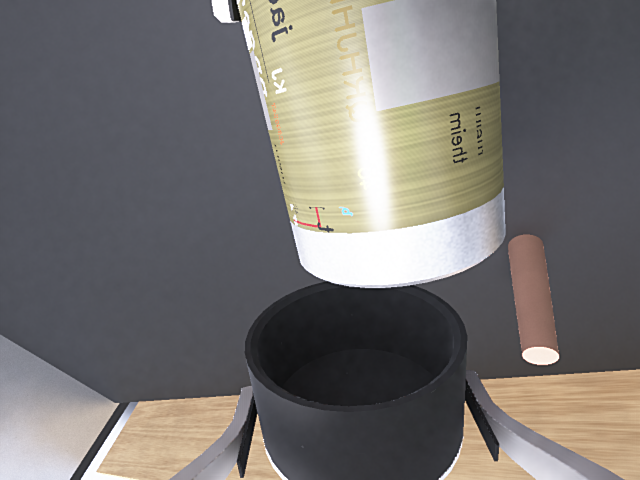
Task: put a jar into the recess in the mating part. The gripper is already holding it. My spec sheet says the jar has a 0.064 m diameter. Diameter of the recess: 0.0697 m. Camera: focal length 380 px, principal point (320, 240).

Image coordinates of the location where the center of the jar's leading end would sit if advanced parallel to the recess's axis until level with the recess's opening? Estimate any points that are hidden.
(399, 325)

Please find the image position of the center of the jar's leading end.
(396, 242)

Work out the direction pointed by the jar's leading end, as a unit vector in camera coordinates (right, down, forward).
[0.20, 0.92, 0.33]

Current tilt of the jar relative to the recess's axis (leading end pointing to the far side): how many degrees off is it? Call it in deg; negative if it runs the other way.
-1

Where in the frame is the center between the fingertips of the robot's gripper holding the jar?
(354, 9)

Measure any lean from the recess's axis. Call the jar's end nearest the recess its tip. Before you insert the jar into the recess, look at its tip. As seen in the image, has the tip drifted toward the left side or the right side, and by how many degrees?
The right side, 6 degrees

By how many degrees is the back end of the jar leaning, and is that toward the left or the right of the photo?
6°, toward the left.

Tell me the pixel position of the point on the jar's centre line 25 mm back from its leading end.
(385, 166)

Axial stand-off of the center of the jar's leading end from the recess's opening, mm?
32.0 mm

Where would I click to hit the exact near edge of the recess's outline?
(349, 400)

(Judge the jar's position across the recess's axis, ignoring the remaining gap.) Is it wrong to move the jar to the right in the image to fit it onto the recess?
Yes

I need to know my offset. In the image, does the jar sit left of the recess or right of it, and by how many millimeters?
Right of it, 16.8 mm

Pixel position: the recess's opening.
(352, 327)
